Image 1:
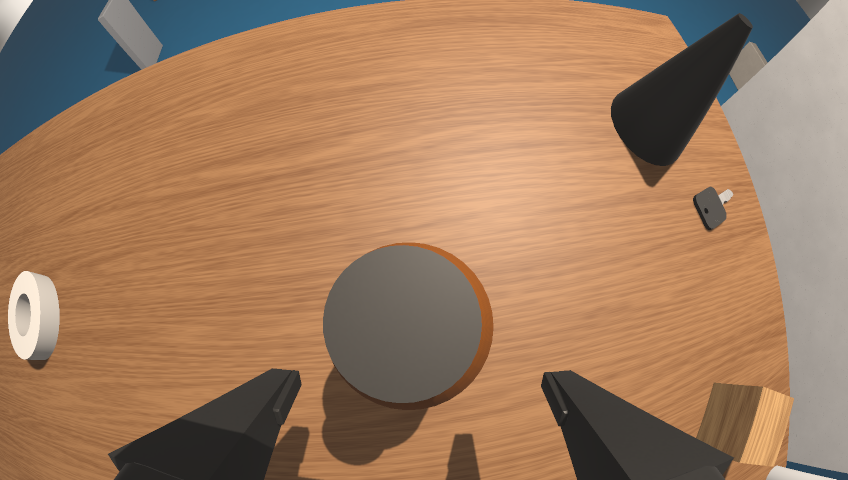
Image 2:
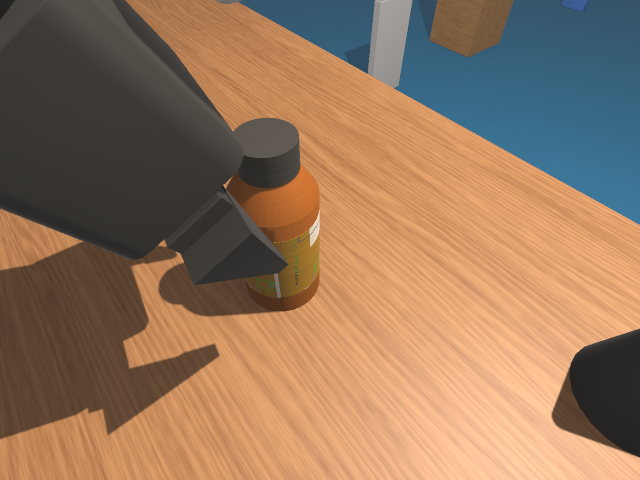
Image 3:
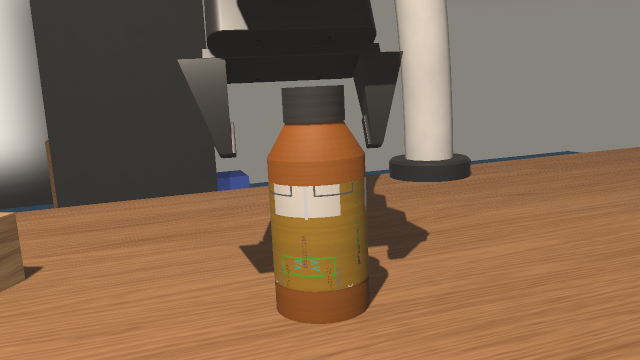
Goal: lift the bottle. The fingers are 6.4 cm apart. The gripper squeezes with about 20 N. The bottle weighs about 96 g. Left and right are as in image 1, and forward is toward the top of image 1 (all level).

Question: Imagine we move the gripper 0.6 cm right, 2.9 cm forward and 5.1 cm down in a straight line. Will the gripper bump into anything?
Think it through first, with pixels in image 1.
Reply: Path of the gripper's tip: (421, 383) to (436, 294)
Height above the table: 7.2 cm to 2.2 cm
After 2.5 cm, the body of the gripper hits the bottle at (399, 400).
Answer: Yes.
